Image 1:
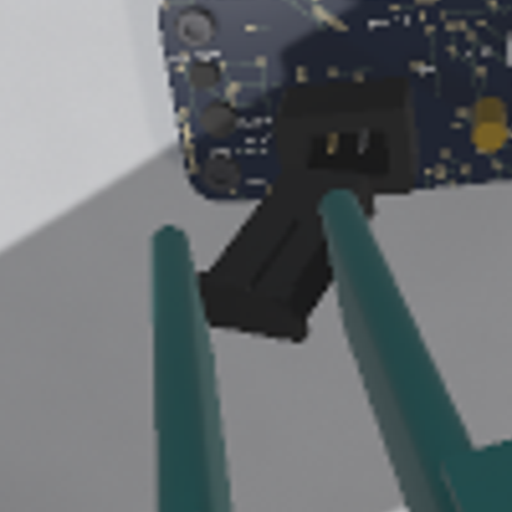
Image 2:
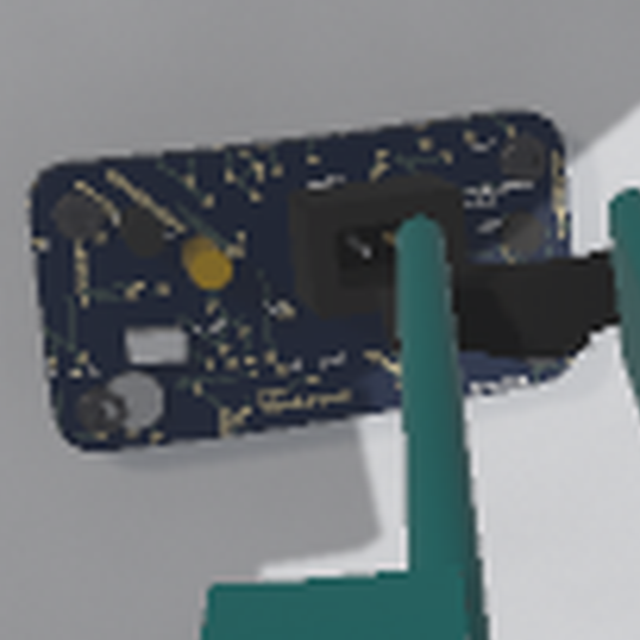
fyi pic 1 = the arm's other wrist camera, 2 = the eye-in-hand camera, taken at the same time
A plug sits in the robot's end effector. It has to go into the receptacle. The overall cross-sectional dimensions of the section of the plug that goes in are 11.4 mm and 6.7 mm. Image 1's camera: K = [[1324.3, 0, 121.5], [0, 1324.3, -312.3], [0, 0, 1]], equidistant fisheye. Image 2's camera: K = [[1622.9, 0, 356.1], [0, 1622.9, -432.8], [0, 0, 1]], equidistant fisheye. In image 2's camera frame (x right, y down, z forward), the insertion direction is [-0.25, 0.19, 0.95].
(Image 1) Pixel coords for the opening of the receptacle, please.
[344, 156]
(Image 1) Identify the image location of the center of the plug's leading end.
[331, 188]
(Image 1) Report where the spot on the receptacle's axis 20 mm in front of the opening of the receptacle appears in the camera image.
[327, 234]
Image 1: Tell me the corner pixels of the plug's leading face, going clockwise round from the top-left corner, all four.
[284, 163], [367, 172], [378, 213], [297, 204]
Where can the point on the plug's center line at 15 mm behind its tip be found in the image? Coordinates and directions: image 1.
[276, 269]
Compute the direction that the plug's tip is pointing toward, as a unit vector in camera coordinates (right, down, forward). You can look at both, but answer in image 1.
[0.53, -0.37, 0.77]
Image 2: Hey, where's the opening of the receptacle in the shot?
[389, 253]
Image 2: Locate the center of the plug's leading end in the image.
[426, 307]
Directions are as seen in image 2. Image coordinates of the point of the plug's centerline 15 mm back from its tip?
[519, 304]
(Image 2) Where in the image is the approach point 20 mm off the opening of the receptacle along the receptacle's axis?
[443, 294]
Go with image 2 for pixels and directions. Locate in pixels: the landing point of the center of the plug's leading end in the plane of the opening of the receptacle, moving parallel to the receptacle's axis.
[390, 277]
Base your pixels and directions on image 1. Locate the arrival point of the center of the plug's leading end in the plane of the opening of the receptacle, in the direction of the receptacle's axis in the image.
[342, 137]
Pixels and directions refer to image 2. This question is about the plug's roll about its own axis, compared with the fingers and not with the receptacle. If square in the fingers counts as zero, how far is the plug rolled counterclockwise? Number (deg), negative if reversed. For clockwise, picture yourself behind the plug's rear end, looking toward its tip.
+7
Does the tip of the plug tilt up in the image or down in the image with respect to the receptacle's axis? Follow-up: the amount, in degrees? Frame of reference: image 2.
12° down
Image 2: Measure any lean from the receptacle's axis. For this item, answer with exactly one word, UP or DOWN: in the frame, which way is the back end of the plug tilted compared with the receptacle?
UP
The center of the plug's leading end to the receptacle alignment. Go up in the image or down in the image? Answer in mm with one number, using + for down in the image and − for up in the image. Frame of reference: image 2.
-2.9
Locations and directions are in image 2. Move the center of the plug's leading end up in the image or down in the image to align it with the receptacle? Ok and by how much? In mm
2.9 mm up
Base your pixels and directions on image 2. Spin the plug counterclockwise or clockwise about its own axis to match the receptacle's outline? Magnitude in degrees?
3° clockwise
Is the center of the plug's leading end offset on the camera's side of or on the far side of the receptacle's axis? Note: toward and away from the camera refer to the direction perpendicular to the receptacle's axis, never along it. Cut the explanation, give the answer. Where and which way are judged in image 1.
camera's side
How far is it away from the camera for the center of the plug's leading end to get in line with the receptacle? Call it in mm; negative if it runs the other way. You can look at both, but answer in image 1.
+2.8
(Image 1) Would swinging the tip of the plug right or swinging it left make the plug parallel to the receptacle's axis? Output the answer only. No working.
left
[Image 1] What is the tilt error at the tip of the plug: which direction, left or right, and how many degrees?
Right, 16°
